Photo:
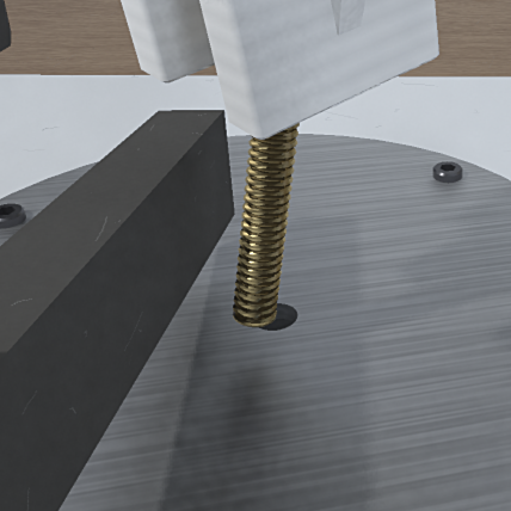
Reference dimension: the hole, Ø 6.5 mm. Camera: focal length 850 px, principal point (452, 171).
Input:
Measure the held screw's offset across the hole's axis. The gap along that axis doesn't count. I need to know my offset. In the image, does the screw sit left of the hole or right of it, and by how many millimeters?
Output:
Left of it, 2.9 mm
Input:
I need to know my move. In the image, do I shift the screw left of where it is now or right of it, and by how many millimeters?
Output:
Right of it, 2.9 mm
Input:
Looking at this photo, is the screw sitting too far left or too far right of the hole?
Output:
It's sitting too far left.
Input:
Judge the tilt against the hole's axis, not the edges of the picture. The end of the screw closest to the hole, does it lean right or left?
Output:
It leans left.
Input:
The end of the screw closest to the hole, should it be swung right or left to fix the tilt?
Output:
It should be swung right.
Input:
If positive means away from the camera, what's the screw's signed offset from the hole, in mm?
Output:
-7.0 mm
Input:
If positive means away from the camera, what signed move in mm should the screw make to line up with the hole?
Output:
+7.0 mm
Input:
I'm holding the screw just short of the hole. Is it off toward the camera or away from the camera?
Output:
It's off toward the camera.
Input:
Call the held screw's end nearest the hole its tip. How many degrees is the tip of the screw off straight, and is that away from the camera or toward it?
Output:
2°, toward the camera
